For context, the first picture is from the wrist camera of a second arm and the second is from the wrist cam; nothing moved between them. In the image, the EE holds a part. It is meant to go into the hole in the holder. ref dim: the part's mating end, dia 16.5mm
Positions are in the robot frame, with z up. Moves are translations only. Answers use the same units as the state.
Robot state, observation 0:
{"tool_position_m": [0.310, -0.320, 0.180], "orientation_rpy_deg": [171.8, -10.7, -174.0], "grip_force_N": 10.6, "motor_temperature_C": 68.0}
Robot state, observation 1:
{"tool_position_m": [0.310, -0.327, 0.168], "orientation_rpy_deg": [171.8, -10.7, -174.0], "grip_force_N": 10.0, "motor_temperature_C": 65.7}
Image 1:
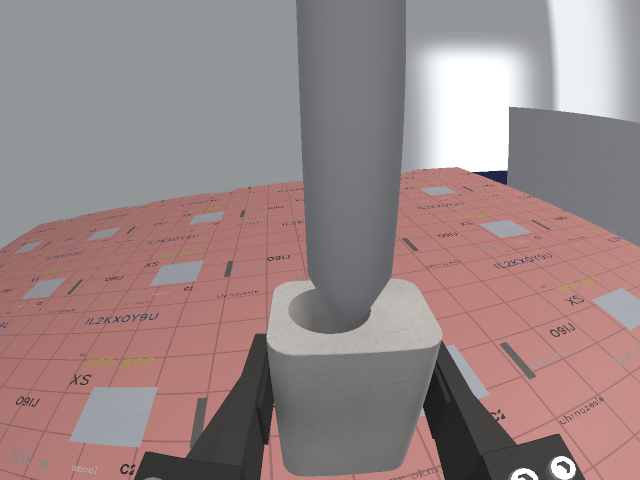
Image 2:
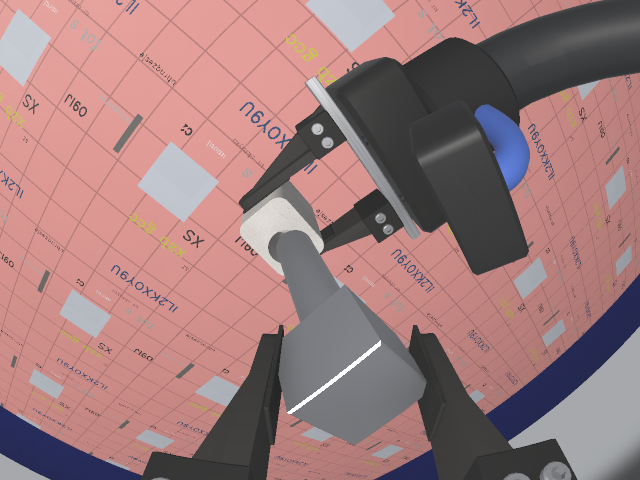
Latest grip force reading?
10.0 N
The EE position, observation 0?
[0.310, -0.320, 0.180]
